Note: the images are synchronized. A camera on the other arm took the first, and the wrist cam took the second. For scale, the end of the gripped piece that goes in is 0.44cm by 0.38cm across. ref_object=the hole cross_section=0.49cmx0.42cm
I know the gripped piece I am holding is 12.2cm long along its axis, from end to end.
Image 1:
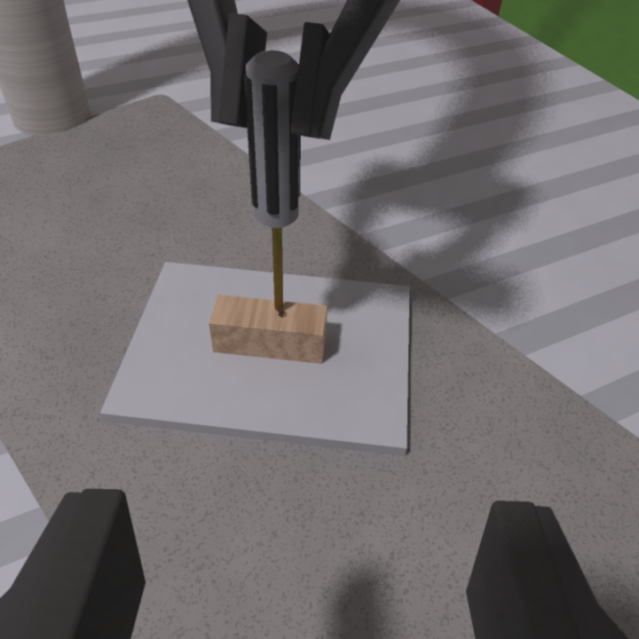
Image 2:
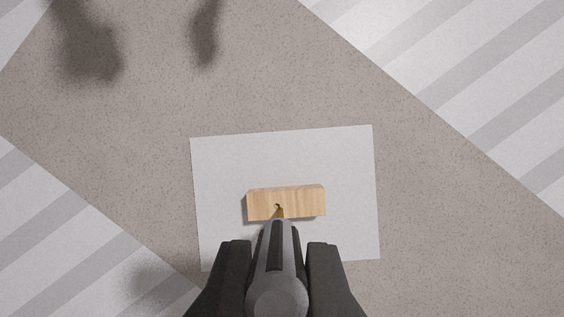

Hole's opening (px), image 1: (282, 314)
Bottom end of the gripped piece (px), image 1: (278, 308)
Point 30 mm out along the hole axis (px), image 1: (281, 268)
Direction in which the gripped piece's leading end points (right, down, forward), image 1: [-0.03, 0.68, 0.73]
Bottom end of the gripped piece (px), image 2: (280, 209)
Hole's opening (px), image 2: (276, 206)
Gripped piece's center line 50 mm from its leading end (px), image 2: (279, 231)
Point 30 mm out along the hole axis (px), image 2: (275, 217)
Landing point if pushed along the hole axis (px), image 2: (280, 209)
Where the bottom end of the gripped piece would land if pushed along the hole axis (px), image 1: (279, 310)
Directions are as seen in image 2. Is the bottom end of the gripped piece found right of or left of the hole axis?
Right
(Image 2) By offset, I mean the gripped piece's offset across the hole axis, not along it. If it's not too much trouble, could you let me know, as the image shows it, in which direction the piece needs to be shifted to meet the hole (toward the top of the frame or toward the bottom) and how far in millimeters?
Toward the top of the frame, 2.2 mm
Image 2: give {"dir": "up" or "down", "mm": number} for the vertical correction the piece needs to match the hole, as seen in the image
{"dir": "up", "mm": 2.2}
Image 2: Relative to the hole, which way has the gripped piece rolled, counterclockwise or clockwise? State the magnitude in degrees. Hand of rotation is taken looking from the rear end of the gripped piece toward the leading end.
Can't tell exactly from this view: probably between 14.0° clockwise and 21.0° counterclockwise. I'd look again from closer, or from another side.
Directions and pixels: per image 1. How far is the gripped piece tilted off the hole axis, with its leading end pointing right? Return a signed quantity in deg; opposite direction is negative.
0.0
